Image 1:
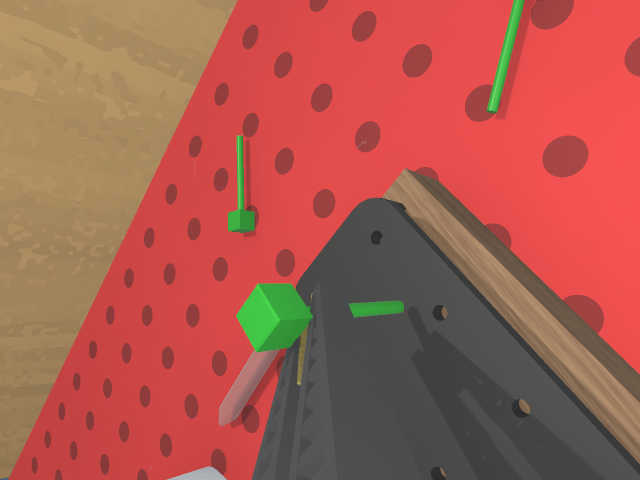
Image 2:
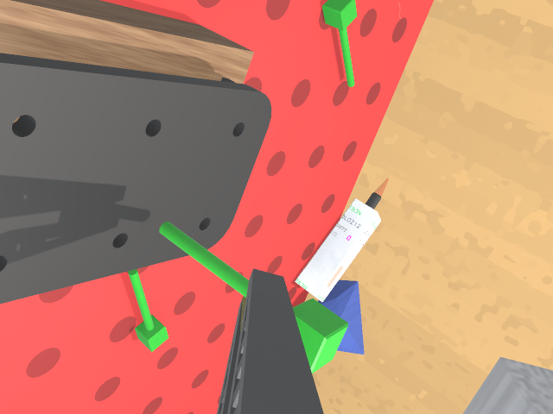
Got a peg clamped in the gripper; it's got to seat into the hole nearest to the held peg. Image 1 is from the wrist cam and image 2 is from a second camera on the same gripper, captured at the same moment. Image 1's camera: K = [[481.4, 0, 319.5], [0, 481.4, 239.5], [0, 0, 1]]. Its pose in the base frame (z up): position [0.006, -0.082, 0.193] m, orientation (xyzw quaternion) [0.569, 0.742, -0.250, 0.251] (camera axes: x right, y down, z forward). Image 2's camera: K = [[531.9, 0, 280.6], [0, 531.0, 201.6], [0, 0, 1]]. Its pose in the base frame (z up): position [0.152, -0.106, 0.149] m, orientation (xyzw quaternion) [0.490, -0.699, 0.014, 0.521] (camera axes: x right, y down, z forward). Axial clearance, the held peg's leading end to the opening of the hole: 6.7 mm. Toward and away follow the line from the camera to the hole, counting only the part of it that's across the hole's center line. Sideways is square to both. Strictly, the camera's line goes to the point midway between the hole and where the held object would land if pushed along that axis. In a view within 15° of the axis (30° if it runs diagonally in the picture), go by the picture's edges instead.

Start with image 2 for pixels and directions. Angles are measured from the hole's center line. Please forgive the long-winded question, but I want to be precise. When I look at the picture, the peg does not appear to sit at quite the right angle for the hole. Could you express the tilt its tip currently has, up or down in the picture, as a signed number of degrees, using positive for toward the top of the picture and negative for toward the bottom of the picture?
-2°
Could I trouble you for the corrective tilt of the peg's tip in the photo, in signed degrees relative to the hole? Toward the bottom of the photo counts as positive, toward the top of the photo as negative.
-2°
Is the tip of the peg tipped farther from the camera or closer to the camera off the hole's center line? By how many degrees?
1° farther
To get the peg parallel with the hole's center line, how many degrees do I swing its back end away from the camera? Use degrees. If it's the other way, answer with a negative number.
1
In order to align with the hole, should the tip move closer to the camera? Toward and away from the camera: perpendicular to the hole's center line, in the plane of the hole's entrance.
Yes
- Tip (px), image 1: (398,306)
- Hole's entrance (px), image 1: (439,312)
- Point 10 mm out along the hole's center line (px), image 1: (424,313)
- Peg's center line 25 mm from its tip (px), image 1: (350,310)
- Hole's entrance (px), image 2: (120,240)
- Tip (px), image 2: (164,227)
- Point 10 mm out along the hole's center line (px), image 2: (141,259)
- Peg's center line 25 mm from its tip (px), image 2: (225,272)
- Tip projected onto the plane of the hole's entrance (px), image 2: (150,216)
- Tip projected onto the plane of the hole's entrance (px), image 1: (409,306)
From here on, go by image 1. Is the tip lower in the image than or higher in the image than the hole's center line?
Higher
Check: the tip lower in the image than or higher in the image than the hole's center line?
Higher
